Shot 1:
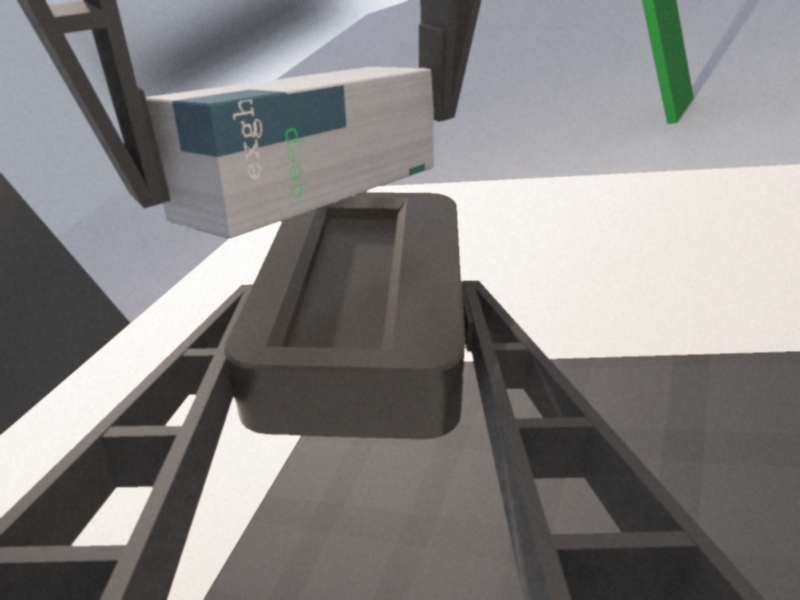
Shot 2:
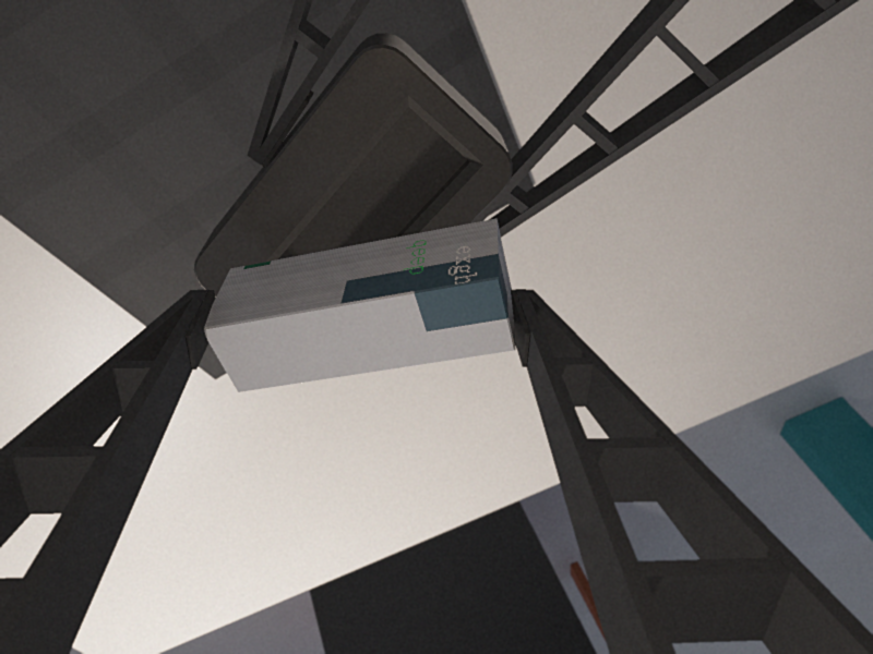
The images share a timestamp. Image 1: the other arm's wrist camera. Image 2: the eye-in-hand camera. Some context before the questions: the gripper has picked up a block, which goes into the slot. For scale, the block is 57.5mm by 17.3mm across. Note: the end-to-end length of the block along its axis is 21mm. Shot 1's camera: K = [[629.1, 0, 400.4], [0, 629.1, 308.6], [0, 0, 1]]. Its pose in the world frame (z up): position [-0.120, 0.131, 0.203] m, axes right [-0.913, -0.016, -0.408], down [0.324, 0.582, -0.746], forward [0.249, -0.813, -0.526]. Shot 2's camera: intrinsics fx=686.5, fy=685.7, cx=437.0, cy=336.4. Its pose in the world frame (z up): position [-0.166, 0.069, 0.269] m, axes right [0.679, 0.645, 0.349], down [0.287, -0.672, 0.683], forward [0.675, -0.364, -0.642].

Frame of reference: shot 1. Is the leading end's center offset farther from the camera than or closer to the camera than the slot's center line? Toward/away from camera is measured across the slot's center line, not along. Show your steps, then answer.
Shot 1: leading end at (316, 192), slot at (349, 258)
Shot 2: leading end at (371, 277), slot at (355, 232)
Let g be the gap along the axis, d the offset away from shot 1's camera, and s the offset to the right in shot 1
s ≈ -5.6 mm
In shot 1 it looks 13.6 mm out along the axis: 0.87 g + 0.49 d + 0.01 s = 13.6
In shot 2 it looks 8.7 mm out along the axis: 0.4 g + 0.86 d - 0.32 s = 8.7
Solving: g = 15.1 mm, d = 1.0 mm
Answer: Farther
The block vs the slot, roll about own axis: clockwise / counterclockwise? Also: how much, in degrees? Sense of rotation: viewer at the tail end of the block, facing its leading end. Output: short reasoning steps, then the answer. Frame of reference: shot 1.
Across its leading end, its midline runs from (197, 231) to (403, 163)
Matched to the slot, that would run from (285, 239) to (337, 160)
So it's rolled about 34° clockwise
Answer: 34 degrees clockwise
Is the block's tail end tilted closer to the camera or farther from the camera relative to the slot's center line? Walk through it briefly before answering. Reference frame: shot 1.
Leading end at (316, 192)
20 mm back along its center line: (307, 87)
If it were straight, that would be at (307, 90)
The difference has a component of 4.6 px farther from the camera
At about 1.48 px/mm, that's 4.6 / 1.48 = 3.1 mm
Its tail end leans asin(3.1 / 20) = 9° that way, so its leading end points closer to the camera
Answer: Farther
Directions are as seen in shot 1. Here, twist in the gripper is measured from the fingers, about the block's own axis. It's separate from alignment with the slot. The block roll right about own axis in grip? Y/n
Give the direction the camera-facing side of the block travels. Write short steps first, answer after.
Across its leading end, its midline runs from (197, 231) to (403, 163)
Square in the fingers, that would run from (175, 222) to (427, 168)
So it's rolled about 16° right
Answer: Yes
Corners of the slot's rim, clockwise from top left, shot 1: (327, 200), (398, 201), (381, 342), (279, 339)
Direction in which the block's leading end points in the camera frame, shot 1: [0.03, 0.90, 0.43]
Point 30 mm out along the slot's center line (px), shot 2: (344, 294)
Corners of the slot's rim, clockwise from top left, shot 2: (408, 108), (471, 165), (310, 336), (249, 294)
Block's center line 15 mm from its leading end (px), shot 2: (362, 320)
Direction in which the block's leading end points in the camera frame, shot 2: [0.05, -0.63, 0.77]
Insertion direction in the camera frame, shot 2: [-0.04, -0.53, 0.85]
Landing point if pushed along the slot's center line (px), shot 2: (374, 248)
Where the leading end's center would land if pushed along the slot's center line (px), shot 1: (323, 257)
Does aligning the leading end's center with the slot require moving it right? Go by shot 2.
No
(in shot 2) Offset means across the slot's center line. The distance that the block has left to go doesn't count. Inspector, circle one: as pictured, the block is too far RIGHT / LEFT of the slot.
Right
